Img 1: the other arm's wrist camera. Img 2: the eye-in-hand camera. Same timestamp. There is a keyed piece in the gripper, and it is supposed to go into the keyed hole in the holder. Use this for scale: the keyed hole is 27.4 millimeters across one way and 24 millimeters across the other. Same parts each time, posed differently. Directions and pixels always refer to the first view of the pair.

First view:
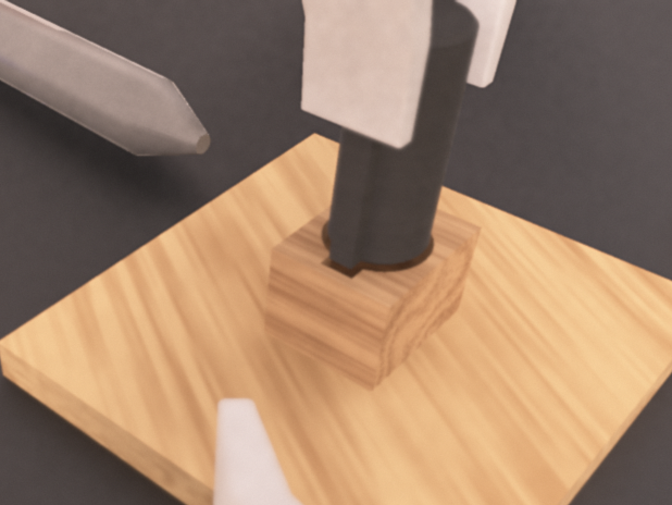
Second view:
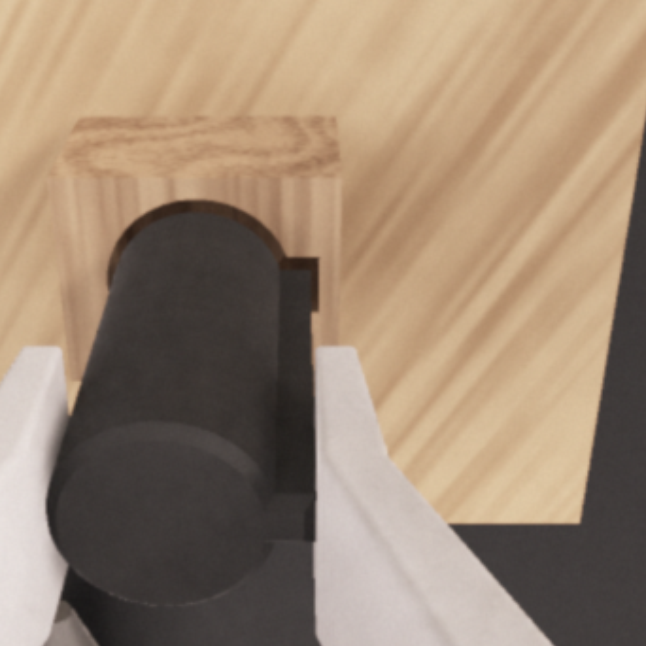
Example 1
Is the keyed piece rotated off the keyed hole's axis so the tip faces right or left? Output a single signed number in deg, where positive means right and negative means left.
0
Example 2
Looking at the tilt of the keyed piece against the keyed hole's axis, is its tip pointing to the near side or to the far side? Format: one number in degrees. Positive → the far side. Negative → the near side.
0
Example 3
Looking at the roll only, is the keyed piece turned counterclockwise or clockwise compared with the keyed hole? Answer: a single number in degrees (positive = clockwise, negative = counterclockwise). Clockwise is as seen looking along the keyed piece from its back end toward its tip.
0
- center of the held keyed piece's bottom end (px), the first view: (377, 237)
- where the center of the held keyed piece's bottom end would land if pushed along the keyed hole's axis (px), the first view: (377, 237)
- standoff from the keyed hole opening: 0.2 mm

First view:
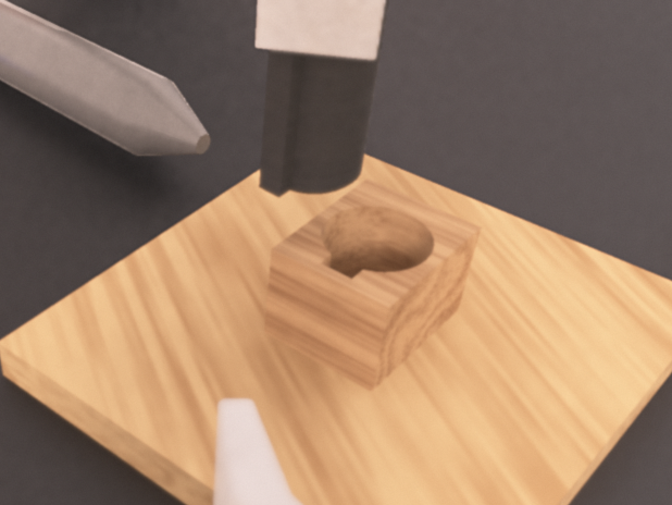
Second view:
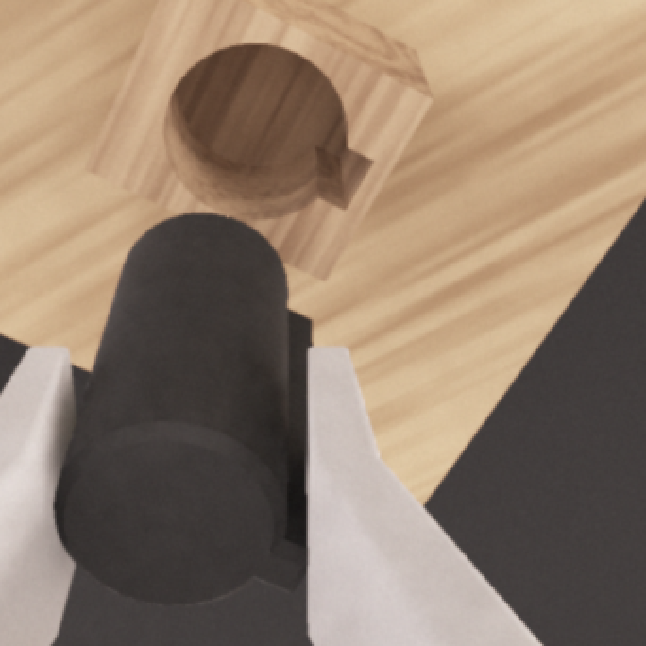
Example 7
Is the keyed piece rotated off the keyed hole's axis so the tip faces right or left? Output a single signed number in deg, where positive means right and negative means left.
0
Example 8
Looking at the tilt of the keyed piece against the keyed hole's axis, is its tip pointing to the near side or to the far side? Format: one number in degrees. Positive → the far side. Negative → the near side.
0
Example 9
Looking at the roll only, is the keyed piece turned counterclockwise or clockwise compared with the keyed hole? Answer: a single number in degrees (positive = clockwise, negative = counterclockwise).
1
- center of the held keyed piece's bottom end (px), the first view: (310, 169)
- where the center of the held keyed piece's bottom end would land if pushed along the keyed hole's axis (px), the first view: (305, 210)
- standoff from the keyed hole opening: 10.5 mm

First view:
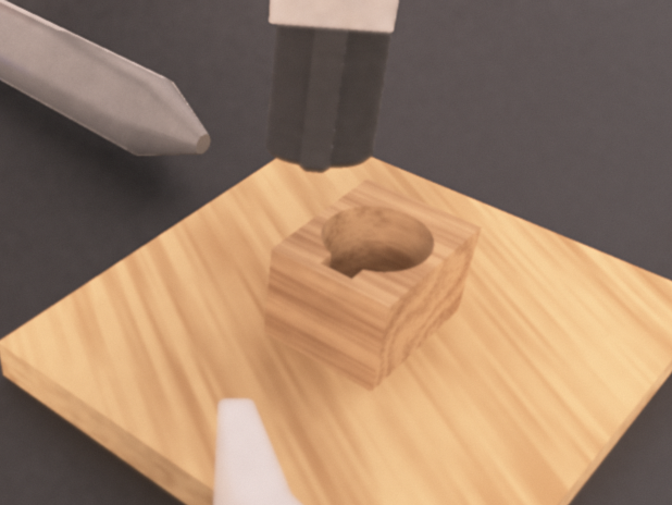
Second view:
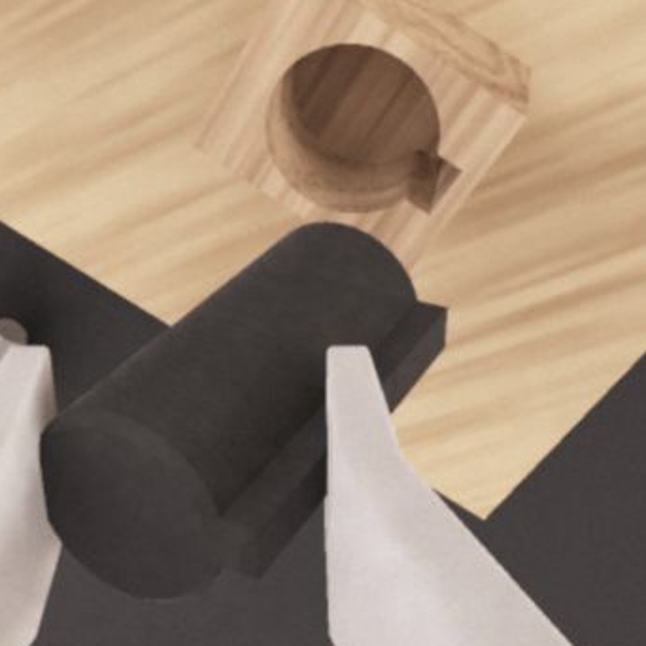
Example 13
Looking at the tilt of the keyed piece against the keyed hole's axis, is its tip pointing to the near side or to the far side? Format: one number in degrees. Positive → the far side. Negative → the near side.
-16
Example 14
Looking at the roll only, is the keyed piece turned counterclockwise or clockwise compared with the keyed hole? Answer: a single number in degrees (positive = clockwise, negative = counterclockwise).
-31
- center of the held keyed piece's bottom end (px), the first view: (317, 154)
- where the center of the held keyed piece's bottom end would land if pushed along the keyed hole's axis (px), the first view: (307, 237)
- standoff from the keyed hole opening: 20.2 mm

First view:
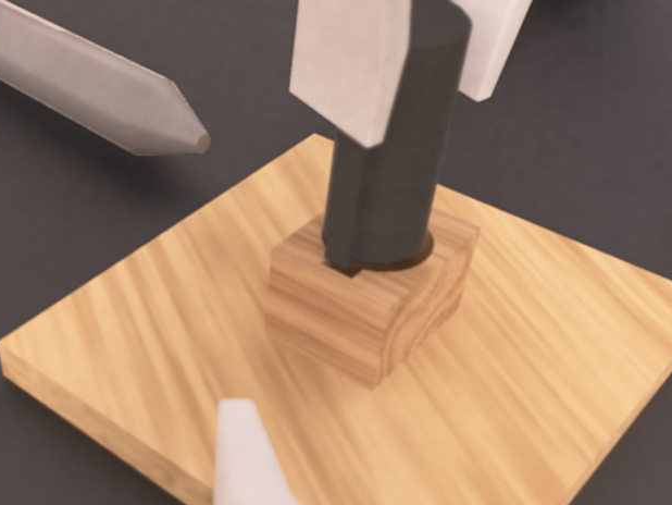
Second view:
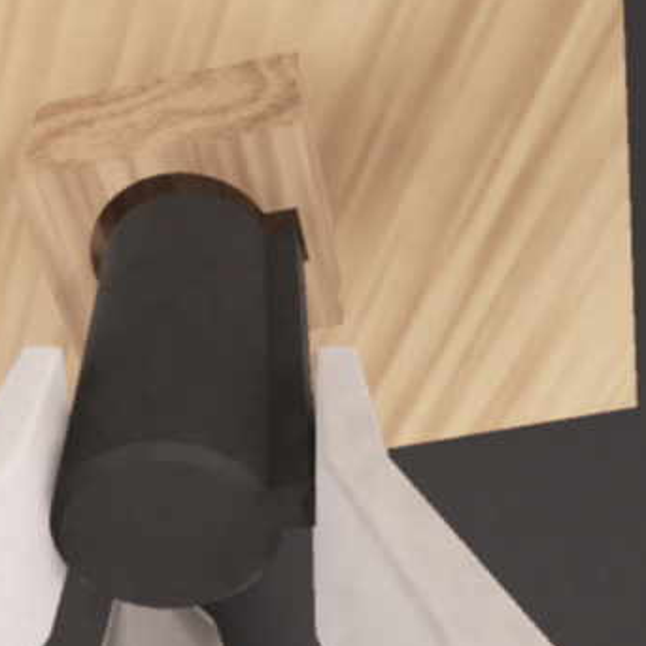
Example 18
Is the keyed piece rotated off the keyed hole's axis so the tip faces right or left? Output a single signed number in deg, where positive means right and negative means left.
0
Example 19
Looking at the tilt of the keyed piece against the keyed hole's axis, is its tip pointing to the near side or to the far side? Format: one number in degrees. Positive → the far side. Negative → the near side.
0
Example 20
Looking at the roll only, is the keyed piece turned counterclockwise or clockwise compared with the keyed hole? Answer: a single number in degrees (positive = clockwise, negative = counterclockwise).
0
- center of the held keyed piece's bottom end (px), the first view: (372, 236)
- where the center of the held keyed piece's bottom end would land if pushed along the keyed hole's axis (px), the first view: (372, 237)
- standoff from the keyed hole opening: 0.2 mm
